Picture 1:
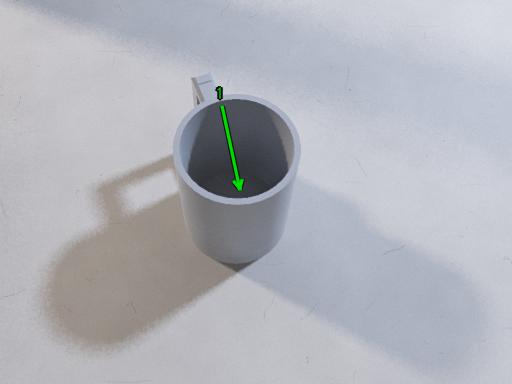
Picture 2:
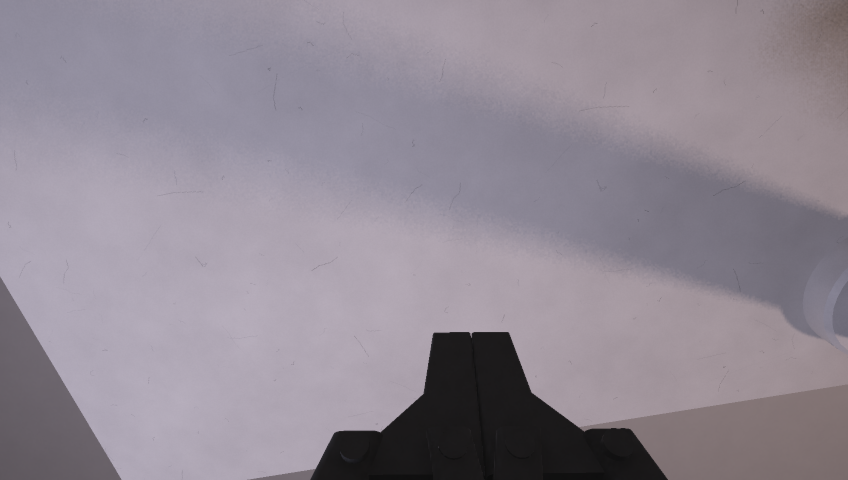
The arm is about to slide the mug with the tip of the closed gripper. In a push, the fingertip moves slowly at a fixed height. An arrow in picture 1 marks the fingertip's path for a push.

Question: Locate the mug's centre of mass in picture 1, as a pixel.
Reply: (232, 180)
